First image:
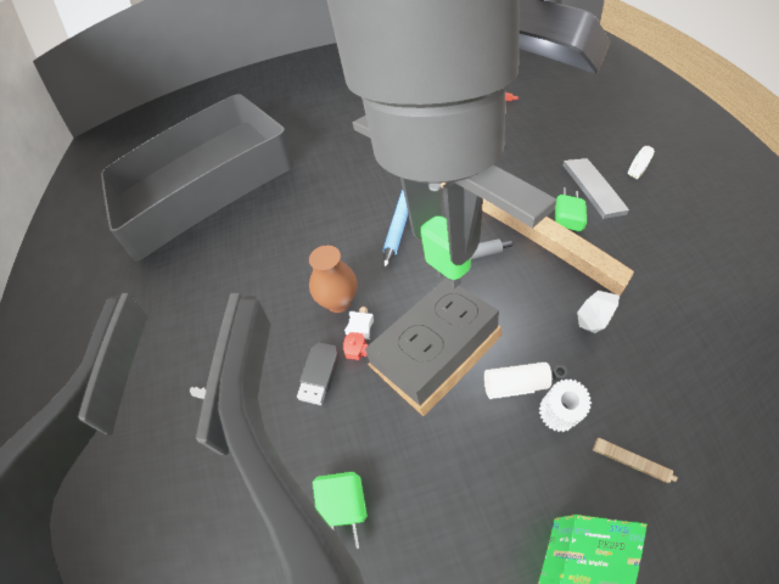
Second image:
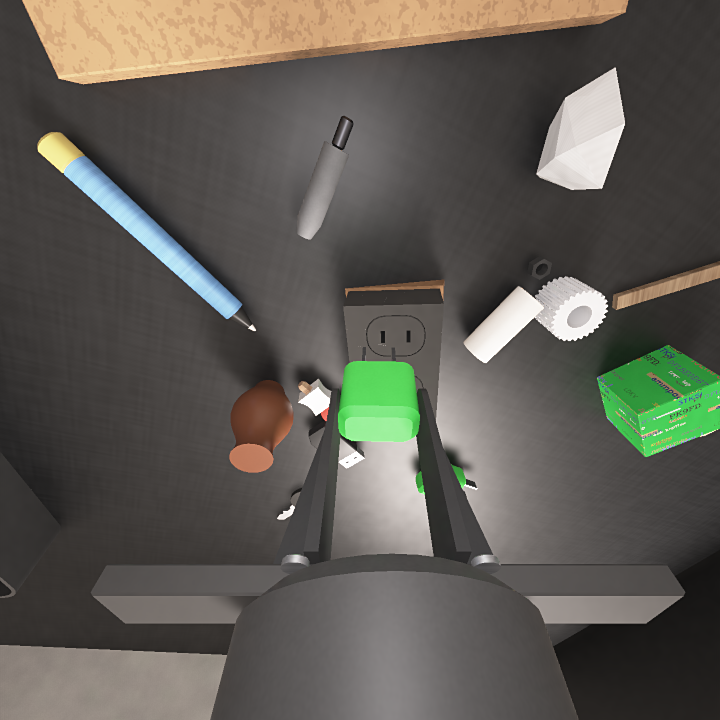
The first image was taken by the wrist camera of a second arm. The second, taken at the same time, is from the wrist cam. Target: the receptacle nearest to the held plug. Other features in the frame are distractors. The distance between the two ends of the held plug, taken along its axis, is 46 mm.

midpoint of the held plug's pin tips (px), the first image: [449, 280]
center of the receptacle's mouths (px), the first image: [456, 309]
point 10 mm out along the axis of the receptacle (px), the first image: [455, 299]
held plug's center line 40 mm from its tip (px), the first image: [445, 236]
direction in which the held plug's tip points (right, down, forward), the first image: [0.16, 0.59, 0.79]
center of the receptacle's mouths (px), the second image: [395, 336]
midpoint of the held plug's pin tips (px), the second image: [378, 352]
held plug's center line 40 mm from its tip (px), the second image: [378, 417]
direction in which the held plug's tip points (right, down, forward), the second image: [0.03, -0.60, 0.80]
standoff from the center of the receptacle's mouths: 21 mm
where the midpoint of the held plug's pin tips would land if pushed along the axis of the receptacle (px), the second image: [381, 330]
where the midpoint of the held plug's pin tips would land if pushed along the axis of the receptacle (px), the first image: [451, 301]

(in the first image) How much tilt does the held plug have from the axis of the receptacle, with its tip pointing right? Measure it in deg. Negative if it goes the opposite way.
0

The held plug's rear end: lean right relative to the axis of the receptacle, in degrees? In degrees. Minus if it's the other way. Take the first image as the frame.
0

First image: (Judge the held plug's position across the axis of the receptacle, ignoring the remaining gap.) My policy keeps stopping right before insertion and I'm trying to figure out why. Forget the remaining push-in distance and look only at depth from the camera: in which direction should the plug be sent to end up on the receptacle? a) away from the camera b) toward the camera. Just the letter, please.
b

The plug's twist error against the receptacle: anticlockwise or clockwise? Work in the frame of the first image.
The twist error is clockwise.

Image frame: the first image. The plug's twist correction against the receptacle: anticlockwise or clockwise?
The twist correction is anticlockwise.

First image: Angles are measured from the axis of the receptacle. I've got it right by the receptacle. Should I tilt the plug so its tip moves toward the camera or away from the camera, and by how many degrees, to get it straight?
Tip toward the camera, 4°

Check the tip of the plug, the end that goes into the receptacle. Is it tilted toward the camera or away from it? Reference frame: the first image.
Away from it

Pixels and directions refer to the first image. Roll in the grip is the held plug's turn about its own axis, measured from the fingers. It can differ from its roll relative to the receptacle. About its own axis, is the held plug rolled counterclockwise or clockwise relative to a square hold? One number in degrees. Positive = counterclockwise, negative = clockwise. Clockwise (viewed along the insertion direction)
0

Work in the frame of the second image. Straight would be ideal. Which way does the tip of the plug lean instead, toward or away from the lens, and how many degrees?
Toward the lens, 3°

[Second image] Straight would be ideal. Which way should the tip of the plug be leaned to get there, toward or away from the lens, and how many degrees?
Away from the lens, 3°
